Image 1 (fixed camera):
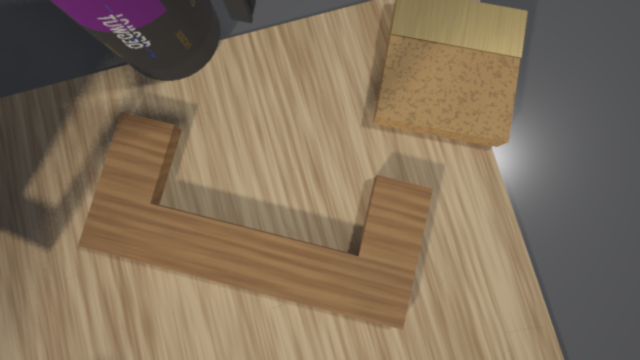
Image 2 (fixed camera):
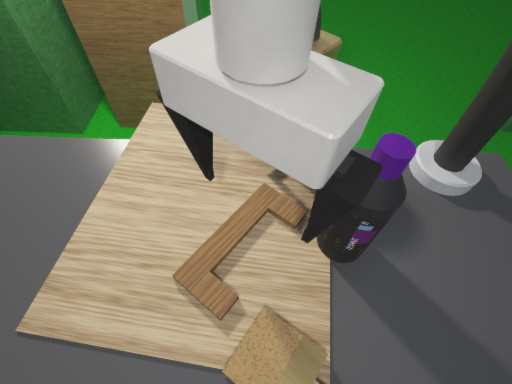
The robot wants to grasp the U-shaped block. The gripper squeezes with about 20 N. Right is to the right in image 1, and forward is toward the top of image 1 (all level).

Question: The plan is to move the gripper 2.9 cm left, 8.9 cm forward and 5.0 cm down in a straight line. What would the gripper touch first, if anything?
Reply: The bottle
